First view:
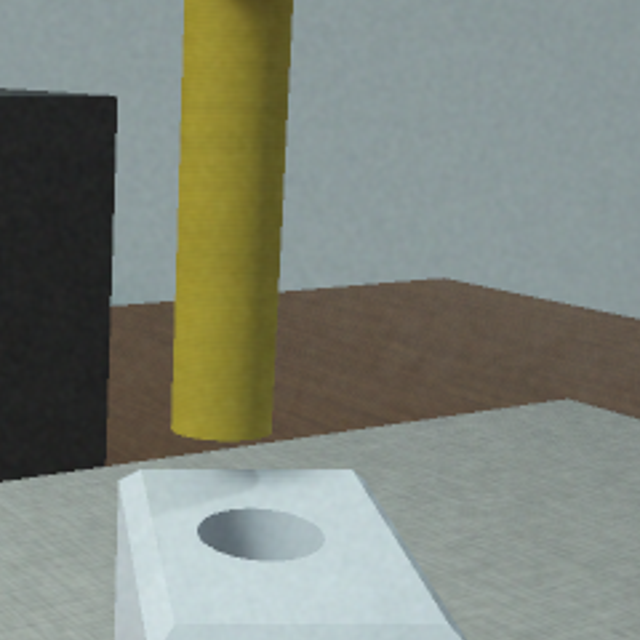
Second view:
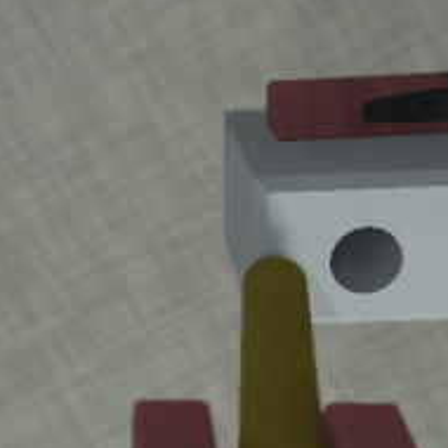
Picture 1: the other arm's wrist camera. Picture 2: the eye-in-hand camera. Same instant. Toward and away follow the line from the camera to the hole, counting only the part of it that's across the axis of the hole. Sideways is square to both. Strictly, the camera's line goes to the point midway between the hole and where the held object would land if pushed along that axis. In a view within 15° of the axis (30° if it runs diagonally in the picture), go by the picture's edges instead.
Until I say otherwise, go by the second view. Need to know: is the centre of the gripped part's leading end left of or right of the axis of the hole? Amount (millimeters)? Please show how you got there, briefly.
Leading end at x=274, y=285, hole at x=366, y=260
Gap along the axis ≈ 3.5 mm
Pushed straight in, it lands at x=270, y=274
Its miss has a component of 92.1 px left
Scale that way ≈ 8.16 px/mm
Offset = 92.1 / 8.16 = 11.3 mm
Final answer: 11.3 mm left

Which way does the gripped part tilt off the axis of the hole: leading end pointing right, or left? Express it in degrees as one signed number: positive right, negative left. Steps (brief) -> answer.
Leading end at x=274, y=285
30 mm back along its center line: x=280, y=409
If it were straight, that would be at x=323, y=410
The difference has a component of 38.6 px left
At about 10.35 px/mm, that's 38.6 / 10.35 = 3.7 mm
Its rear end leans asin(3.7 / 30) = 7° that way, so its leading end points right
Final answer: 7

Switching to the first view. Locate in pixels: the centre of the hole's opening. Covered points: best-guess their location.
x=260, y=533

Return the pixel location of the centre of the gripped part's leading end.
x=221, y=430

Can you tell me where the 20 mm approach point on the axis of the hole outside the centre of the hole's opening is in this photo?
x=281, y=255

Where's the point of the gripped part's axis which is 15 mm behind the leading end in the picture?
x=228, y=236

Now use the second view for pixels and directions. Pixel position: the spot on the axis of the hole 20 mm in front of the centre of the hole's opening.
x=410, y=331

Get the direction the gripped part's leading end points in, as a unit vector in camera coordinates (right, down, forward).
[0.15, -0.32, 0.93]

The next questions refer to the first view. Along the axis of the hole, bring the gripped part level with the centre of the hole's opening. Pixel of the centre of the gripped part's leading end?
x=218, y=471

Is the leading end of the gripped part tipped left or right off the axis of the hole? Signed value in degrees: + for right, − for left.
1
